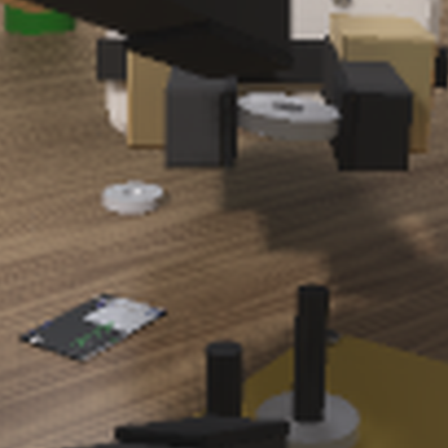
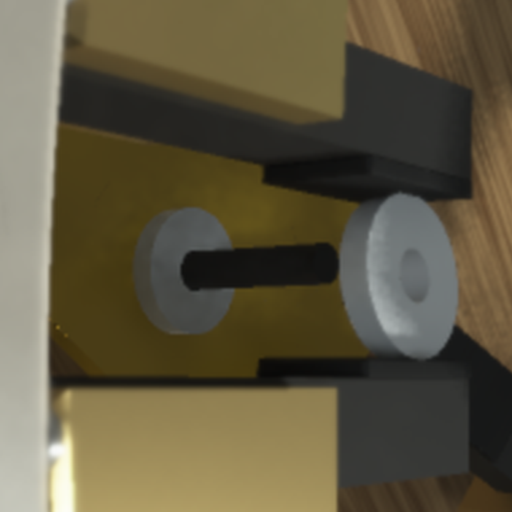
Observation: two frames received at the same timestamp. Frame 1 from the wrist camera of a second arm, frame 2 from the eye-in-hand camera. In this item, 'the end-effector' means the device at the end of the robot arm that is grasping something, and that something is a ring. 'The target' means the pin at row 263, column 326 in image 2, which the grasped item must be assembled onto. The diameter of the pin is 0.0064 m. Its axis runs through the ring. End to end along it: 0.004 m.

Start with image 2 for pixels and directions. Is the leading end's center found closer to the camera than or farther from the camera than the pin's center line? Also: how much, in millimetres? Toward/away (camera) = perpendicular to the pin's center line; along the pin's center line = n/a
closer, 22.5 mm
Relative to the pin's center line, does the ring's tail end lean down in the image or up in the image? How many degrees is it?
up, 5°
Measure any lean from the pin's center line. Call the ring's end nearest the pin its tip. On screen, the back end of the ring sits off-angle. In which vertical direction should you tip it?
Down
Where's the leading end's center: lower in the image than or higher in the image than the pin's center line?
lower
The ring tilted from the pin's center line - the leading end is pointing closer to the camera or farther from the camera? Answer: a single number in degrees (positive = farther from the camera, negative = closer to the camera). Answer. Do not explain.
-1
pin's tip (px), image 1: (313, 290)
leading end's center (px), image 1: (286, 127)
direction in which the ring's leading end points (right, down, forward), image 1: [-0.16, 0.91, 0.39]
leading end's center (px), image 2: (386, 280)
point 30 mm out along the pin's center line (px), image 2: (499, 255)
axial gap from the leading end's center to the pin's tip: 26.2 mm
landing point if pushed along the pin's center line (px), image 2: (230, 286)
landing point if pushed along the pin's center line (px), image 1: (281, 248)
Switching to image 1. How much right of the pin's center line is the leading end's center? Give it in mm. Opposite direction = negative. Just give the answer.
-6.6
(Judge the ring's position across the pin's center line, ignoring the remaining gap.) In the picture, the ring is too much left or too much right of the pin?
Too much left
